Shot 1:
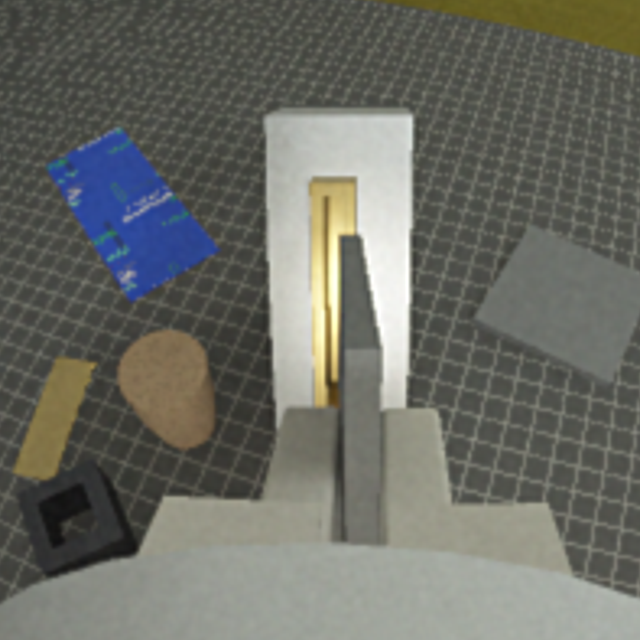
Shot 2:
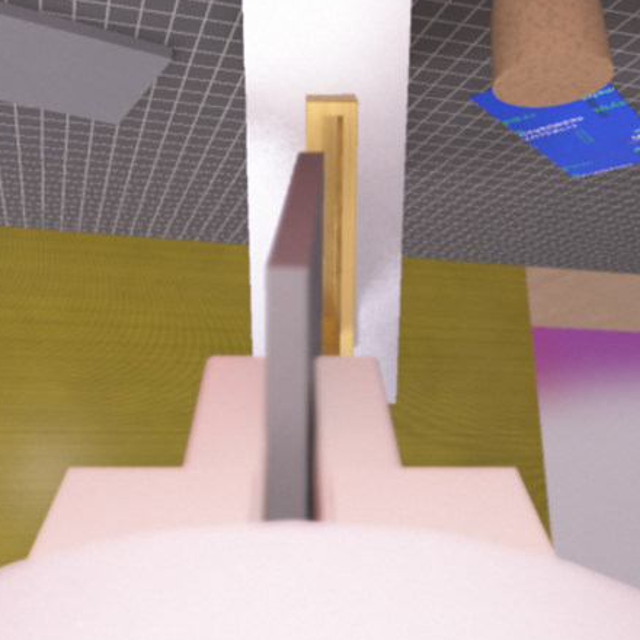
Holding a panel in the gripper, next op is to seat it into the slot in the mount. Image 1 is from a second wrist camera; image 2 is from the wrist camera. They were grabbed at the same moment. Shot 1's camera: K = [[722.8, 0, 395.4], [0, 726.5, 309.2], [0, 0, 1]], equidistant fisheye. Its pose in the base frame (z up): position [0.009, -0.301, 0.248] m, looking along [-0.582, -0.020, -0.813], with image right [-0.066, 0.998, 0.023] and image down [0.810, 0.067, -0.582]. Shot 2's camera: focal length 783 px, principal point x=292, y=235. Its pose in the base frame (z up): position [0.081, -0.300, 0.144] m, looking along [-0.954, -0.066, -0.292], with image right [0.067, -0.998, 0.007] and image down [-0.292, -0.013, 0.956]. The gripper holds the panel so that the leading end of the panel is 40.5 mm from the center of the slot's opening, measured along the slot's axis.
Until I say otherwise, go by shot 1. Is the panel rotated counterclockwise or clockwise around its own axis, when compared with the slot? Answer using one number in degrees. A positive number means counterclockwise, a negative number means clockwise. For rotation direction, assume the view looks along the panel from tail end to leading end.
0
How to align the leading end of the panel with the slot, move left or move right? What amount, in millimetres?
left, 6.0 mm
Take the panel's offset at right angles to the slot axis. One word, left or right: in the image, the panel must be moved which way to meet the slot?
left
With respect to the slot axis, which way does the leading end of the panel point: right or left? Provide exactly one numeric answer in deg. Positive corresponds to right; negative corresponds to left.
-4
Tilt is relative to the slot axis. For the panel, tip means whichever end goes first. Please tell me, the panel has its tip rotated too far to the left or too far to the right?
Too far to the left.
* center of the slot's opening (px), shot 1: x=333, y=311
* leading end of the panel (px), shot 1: x=349, y=374
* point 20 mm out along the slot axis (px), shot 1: x=328, y=338
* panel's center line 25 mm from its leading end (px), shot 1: x=353, y=429
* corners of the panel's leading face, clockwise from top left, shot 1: x=338, y=233, x=362, y=233, x=360, y=494, x=339, y=495
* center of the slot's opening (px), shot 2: x=331, y=242
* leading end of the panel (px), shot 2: x=310, y=306
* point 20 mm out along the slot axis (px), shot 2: x=335, y=271
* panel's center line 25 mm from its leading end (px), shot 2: x=303, y=366
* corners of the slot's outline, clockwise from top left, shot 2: x=320, y=115, x=343, y=115, x=340, y=356, x=320, y=357
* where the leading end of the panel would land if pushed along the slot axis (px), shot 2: x=306, y=241
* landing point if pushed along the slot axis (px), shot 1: x=356, y=312
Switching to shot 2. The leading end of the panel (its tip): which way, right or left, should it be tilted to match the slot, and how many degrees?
Left, 4°
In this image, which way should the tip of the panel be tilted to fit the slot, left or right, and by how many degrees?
Left, 4 degrees
